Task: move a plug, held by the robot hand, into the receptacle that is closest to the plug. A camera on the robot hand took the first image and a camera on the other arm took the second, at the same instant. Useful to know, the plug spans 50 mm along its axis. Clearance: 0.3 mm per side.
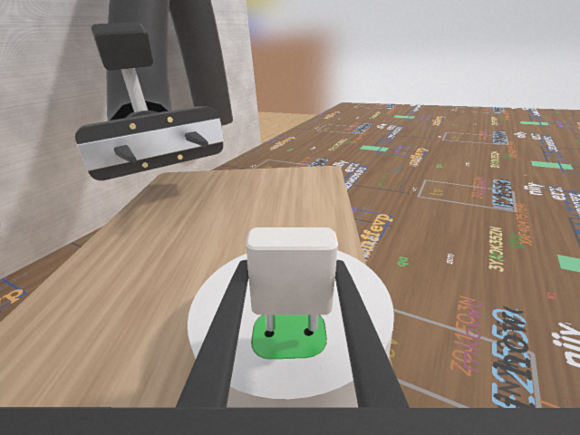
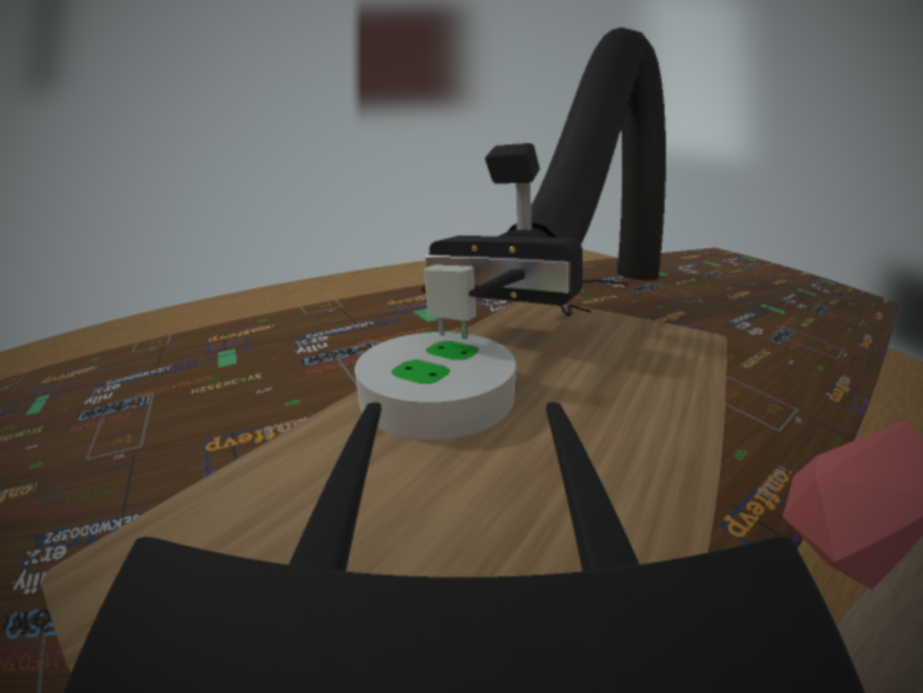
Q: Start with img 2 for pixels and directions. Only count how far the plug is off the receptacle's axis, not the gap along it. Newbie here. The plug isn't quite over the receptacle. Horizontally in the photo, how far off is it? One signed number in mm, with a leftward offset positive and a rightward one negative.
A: -0.9 mm
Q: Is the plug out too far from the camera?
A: Yes
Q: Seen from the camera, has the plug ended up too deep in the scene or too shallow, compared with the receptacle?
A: Too deep
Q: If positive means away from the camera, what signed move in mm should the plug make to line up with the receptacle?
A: -4.8 mm
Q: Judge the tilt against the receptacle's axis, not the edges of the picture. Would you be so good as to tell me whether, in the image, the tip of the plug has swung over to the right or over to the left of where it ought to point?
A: It has swung 3° over to the right.
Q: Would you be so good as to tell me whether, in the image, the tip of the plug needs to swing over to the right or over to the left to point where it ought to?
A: It needs to swing 3° over to the left.
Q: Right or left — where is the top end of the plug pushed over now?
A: It is pushed over to the left.
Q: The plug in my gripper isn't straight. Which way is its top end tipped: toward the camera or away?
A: Away from the camera.
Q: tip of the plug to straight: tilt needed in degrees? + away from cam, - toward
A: +2°
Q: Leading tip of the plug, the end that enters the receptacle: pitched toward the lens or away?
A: Toward the lens
